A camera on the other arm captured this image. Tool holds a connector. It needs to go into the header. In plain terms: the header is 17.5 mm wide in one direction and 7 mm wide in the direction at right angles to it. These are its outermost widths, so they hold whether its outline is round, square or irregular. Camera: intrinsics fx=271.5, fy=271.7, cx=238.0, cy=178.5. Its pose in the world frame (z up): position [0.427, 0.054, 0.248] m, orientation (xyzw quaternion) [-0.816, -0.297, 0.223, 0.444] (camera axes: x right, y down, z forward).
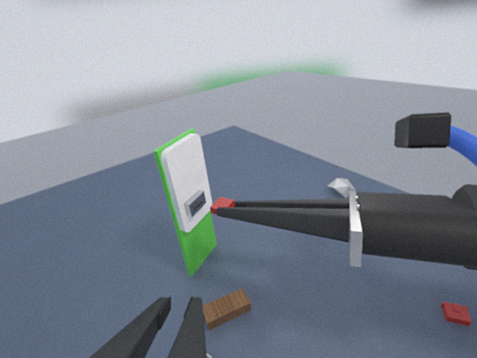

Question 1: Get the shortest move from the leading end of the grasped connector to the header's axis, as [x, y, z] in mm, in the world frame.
[-3.0, 11.0, -14.4]
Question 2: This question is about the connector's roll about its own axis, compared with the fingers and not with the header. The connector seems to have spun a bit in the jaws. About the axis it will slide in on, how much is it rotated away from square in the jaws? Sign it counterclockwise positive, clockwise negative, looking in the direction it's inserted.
23°
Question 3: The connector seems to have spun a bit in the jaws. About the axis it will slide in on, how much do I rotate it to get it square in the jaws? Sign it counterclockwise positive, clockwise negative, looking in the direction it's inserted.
-23°
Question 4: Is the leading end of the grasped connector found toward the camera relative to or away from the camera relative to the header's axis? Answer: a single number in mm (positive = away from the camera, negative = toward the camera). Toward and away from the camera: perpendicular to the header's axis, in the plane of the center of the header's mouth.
-18
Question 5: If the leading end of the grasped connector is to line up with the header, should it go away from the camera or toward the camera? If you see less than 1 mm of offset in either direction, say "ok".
Away
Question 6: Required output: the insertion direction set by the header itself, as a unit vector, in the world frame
[-0.96, -0.27, 0.00]
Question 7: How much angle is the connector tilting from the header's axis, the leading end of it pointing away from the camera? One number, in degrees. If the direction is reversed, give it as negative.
0
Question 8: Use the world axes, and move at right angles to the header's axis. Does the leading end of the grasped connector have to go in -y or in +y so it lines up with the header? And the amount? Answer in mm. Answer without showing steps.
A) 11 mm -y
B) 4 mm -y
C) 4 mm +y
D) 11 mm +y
D
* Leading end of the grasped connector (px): (215,204)
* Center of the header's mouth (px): (198,203)
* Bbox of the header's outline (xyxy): [192, 196, 203, 211]
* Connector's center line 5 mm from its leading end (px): (219,206)
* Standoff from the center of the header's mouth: 30 mm
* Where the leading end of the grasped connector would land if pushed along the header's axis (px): (188,198)
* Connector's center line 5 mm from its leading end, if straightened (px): (219,205)
